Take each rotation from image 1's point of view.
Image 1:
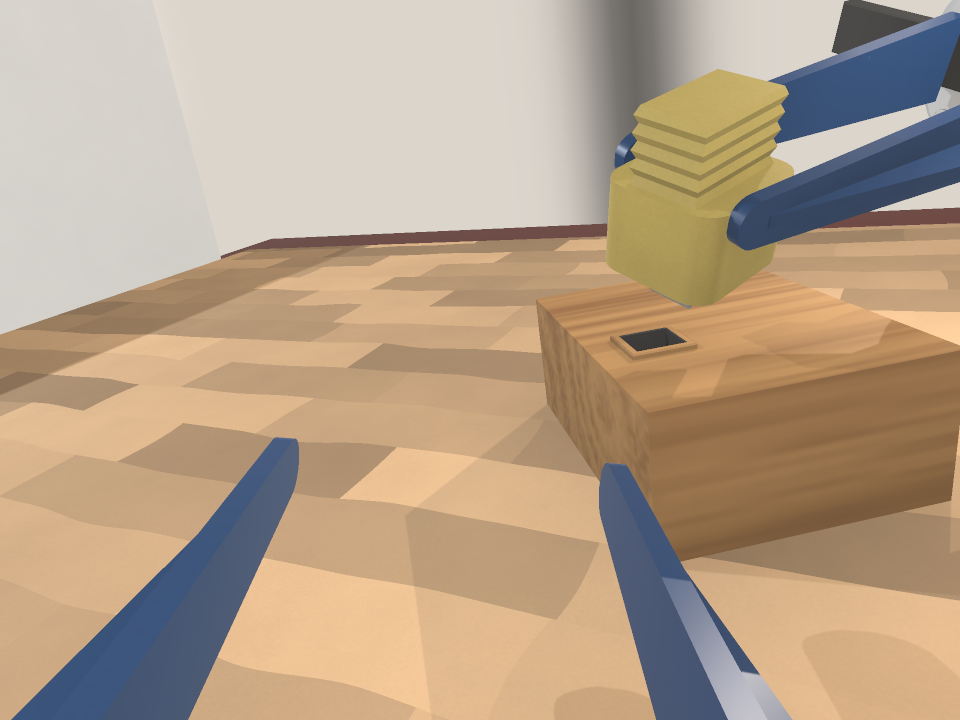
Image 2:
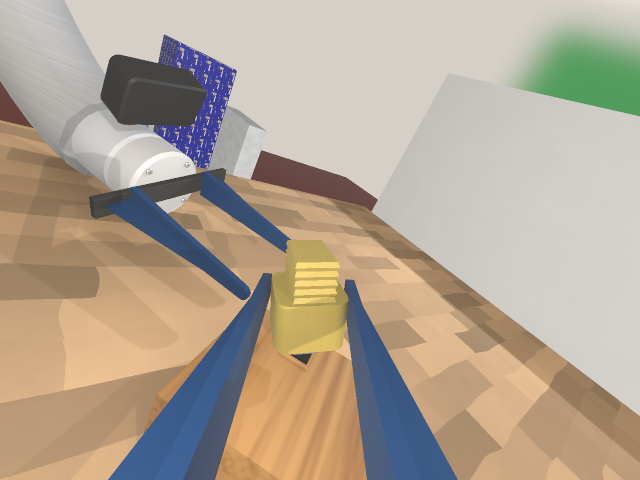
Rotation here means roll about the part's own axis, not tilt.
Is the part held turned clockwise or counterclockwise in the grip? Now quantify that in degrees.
Counterclockwise, 13 degrees
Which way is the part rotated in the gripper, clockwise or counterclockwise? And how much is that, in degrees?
Counterclockwise, 13 degrees
